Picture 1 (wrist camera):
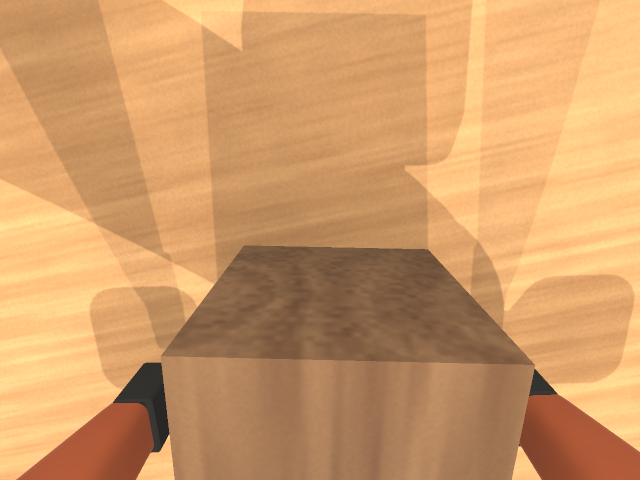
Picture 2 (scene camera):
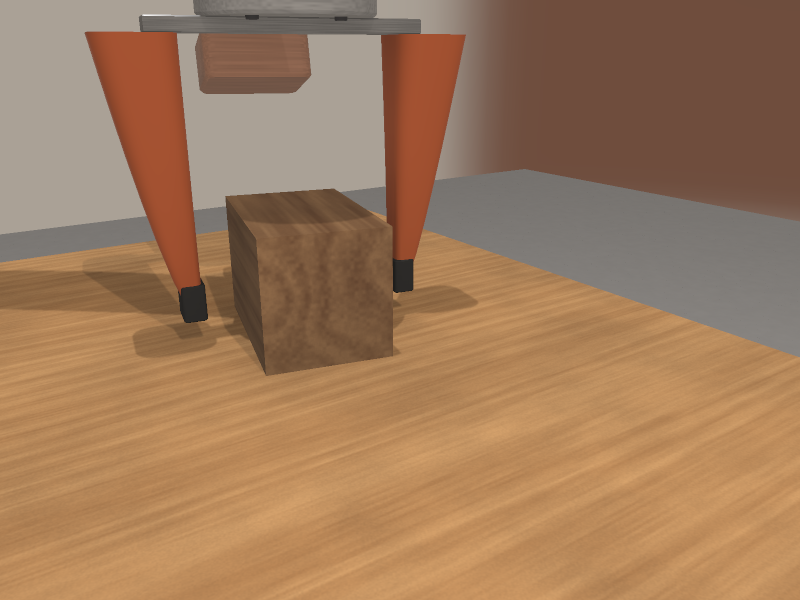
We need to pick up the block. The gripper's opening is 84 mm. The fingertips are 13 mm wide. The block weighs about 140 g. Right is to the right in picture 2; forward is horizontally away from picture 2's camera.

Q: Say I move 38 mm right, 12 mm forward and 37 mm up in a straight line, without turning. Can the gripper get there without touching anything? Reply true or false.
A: false
